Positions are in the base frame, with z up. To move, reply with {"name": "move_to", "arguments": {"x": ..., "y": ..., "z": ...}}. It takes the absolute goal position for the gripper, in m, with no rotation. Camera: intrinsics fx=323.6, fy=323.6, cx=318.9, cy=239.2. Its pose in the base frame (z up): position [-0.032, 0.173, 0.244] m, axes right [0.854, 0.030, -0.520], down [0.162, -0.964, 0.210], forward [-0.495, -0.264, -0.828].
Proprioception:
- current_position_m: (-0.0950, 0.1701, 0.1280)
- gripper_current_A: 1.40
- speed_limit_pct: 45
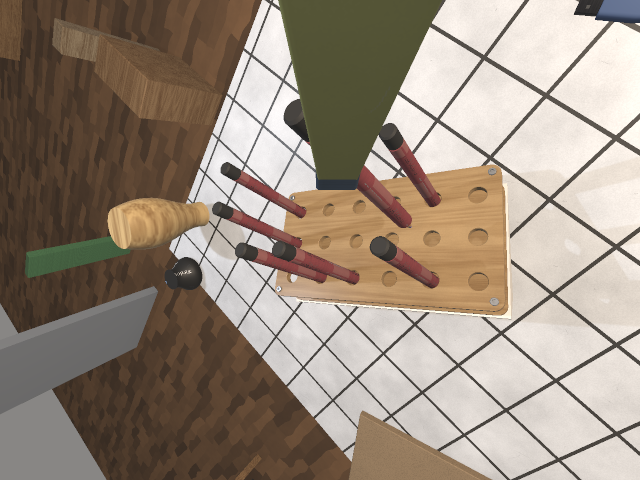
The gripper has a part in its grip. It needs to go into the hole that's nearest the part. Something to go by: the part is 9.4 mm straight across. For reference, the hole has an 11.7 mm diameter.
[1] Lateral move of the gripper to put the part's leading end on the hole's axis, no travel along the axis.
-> {"name": "move_to", "arguments": {"x": -0.0912, "y": 0.1729, "z": 0.1270}}
